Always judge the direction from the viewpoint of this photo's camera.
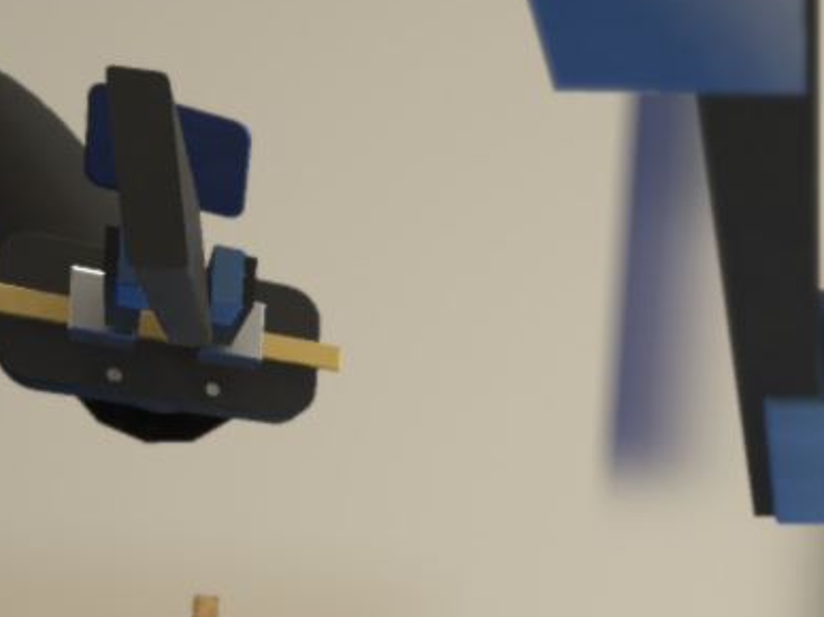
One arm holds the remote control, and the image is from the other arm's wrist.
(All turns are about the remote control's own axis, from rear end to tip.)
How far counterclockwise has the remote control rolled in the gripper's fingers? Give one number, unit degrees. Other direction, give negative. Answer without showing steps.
8.3
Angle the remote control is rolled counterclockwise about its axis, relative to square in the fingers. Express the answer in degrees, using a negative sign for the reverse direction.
8.3
